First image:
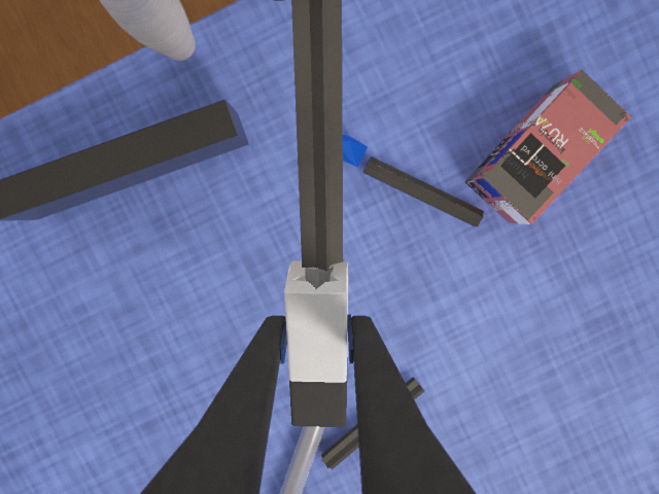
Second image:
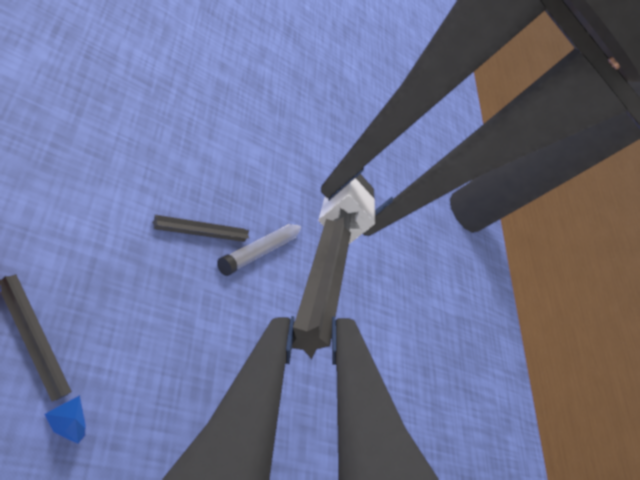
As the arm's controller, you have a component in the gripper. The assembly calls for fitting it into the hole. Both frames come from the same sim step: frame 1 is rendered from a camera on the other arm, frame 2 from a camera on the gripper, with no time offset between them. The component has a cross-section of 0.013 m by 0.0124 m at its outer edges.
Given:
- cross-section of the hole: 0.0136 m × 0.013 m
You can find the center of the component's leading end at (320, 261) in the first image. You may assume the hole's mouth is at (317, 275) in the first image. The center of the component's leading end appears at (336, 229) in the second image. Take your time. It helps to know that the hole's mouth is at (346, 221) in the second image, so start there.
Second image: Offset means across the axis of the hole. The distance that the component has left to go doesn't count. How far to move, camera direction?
3.5 mm toward the camera.
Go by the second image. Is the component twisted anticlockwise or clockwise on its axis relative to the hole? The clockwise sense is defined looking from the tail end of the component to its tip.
Anticlockwise
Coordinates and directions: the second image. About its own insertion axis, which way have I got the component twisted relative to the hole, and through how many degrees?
Counterclockwise, through 19 degrees.
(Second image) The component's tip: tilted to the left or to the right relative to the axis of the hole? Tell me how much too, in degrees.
2° right
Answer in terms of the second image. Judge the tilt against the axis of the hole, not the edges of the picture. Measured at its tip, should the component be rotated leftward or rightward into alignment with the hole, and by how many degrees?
Leftward, 2°
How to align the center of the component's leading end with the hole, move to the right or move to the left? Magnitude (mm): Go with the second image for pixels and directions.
3.9 mm right
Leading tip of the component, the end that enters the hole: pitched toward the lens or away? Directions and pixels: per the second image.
Toward the lens
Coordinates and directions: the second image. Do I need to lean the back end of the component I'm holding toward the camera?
Yes.
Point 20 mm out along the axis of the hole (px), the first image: (316, 215)
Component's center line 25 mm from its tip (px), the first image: (319, 183)
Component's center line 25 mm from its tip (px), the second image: (330, 253)
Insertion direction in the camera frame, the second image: [0.08, -0.38, 0.92]
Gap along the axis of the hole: 1.8 mm
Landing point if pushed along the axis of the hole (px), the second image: (336, 227)
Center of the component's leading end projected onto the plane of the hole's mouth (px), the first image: (320, 267)
